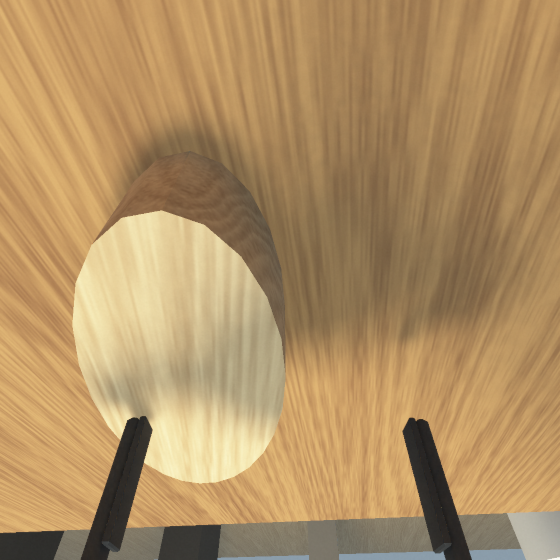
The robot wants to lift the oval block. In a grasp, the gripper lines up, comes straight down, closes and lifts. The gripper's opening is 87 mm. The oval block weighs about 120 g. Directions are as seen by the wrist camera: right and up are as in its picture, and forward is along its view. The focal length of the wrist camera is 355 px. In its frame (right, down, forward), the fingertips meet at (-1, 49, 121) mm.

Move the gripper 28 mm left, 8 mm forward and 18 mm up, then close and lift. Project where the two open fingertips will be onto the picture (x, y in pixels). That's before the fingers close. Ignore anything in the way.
(80, 363) and (319, 364)

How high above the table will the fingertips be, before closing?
13 mm

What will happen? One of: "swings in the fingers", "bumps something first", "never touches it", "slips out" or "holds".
holds
